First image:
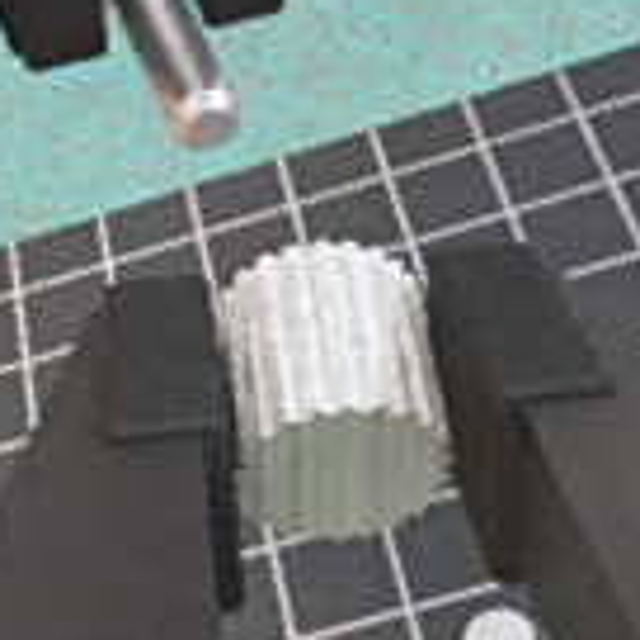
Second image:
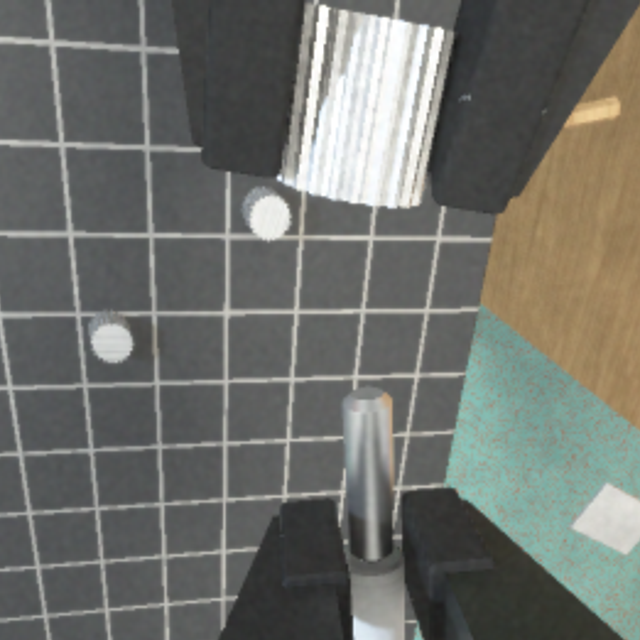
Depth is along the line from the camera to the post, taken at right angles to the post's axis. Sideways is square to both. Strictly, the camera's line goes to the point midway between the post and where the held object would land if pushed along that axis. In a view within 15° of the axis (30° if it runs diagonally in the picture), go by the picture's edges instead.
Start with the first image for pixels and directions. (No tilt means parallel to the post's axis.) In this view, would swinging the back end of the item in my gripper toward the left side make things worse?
Yes
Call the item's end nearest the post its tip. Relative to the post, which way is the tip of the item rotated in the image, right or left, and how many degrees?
Right, 13 degrees
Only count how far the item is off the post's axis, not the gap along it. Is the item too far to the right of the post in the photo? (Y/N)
Y
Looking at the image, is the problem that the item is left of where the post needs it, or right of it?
It's right of it.
